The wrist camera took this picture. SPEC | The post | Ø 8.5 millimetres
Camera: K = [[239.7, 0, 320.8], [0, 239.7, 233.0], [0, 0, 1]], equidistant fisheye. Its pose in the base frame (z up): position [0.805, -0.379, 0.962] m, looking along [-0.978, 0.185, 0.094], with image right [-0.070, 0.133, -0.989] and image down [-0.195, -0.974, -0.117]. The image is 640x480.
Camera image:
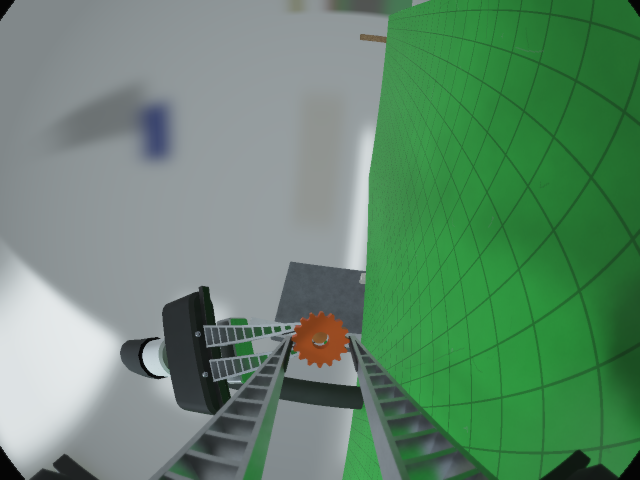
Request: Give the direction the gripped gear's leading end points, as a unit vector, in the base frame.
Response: [-0.99, -0.07, 0.11]

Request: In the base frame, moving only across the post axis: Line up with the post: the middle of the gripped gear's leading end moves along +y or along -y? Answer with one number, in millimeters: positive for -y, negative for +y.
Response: 0.0

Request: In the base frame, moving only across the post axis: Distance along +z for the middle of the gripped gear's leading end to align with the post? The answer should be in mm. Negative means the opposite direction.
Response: 0.1

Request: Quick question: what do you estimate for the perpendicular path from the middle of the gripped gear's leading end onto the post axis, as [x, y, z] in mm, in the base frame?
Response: [0.0, 0.0, 0.1]

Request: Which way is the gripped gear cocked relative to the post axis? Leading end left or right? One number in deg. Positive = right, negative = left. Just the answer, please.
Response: -1

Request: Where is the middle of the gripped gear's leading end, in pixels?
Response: [320, 337]

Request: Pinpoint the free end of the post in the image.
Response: [319, 336]

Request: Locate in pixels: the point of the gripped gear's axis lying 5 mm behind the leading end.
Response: [320, 339]

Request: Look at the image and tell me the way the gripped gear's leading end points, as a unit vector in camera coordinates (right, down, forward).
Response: [-0.05, 0.25, 0.97]

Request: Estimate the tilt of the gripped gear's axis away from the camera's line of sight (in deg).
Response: 11

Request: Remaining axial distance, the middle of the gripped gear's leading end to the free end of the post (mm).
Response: Can't tell exactly from nearly end-on: roughly 0 to 10 mm. A look from the side would help.

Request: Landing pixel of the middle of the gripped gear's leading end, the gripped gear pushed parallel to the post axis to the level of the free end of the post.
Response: [319, 336]

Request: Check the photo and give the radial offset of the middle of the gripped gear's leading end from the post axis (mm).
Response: 0.1

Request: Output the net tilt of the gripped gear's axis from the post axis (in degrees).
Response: 4
